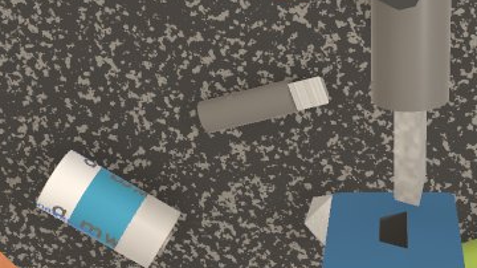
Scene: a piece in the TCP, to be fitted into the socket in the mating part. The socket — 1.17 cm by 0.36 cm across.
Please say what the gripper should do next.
Turn the piece 6 deg counterclockwise, as seen from its tail end. Shift the piece 2.1 mm left and 5.7 mm towards the camera. Then push it straight in.
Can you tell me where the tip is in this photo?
(409,191)
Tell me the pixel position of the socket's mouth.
(393,229)
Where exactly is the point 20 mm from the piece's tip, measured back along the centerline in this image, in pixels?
(410,39)
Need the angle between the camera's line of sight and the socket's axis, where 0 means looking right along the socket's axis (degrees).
66 deg
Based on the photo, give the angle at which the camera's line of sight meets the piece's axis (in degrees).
69 deg
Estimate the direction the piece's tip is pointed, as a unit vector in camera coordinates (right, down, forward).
[0.00, 0.94, 0.34]
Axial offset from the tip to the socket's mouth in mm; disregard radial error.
2.9 mm
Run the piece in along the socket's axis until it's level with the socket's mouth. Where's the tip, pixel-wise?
(409,211)
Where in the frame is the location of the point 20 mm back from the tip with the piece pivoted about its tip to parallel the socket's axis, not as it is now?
(410,40)
